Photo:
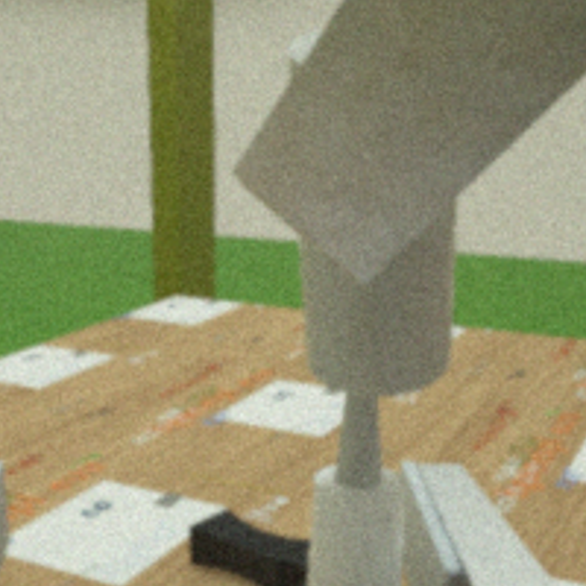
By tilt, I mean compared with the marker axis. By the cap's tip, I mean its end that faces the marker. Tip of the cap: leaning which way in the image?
Right
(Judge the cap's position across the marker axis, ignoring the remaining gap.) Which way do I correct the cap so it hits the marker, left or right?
left
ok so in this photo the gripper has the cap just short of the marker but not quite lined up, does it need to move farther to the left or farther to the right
farther to the left
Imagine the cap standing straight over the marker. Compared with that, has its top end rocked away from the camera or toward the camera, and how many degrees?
Toward the camera, 17 degrees.
